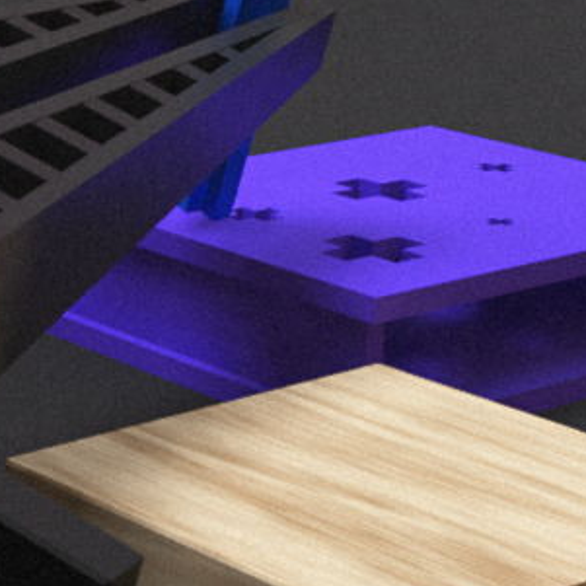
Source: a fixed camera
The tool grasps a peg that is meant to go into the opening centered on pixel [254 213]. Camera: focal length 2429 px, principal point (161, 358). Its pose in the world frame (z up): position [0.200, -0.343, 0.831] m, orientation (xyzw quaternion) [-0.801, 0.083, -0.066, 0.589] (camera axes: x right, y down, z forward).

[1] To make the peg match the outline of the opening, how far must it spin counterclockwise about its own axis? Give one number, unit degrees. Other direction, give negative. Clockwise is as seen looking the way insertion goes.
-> 3
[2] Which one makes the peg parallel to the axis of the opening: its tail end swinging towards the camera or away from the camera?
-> away
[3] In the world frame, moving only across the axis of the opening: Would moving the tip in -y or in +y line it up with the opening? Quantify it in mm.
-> +y, 3.3 mm
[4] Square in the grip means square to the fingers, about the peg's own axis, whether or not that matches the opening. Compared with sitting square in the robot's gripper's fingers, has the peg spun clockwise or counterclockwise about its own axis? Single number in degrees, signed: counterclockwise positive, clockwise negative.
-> -22
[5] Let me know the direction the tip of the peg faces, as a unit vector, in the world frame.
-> [-0.15, 0.31, -0.94]
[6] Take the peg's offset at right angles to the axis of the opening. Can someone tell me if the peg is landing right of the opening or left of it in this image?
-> It's landing left of it.
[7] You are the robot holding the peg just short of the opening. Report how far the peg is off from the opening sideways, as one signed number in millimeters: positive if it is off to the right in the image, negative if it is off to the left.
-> -7.1 mm
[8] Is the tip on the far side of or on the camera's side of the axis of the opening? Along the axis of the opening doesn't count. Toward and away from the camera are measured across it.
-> camera's side
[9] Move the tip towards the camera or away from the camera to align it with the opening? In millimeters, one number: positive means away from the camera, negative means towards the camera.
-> 5.2
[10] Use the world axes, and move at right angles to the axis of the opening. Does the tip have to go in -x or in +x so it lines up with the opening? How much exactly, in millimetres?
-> +x, 8.1 mm
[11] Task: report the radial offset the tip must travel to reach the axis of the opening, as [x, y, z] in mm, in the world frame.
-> [8.1, 3.3, 0.0]
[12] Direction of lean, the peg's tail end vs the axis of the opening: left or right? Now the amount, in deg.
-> right, 13°
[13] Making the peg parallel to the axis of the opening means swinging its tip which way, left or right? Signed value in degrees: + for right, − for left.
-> 13
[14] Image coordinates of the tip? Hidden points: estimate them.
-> (202, 206)
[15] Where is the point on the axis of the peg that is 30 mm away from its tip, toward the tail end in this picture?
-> (255, 10)
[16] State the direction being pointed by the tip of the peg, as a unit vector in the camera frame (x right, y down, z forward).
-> [-0.22, 0.82, 0.54]
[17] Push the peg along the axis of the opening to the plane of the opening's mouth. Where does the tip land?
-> (202, 221)
